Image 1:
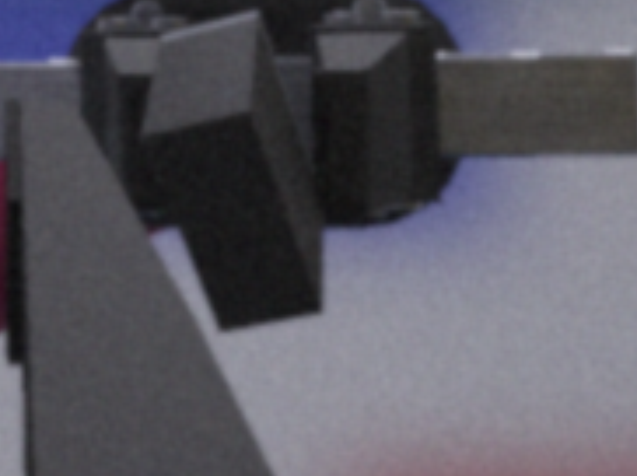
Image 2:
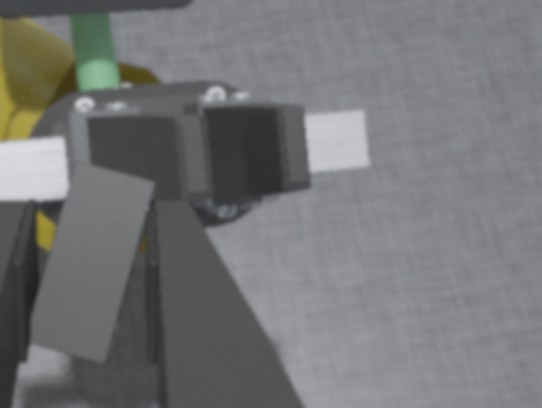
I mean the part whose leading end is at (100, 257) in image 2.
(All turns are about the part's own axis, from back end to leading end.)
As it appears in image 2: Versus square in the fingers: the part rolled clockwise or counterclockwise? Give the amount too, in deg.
15.6° clockwise
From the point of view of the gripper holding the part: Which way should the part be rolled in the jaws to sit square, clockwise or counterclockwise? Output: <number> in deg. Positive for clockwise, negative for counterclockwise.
-15.6
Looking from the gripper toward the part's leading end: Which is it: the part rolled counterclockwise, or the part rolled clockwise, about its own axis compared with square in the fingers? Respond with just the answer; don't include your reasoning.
Clockwise
